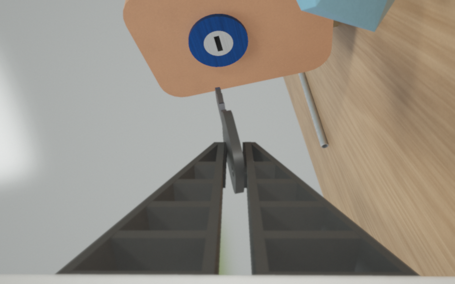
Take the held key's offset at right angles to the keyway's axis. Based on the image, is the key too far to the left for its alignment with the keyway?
Yes
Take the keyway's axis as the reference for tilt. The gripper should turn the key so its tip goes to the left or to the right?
So the tip goes to the right.
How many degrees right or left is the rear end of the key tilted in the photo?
7° right.
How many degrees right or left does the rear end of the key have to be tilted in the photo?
7° left.
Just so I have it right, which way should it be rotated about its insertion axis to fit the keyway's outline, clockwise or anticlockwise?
Anticlockwise
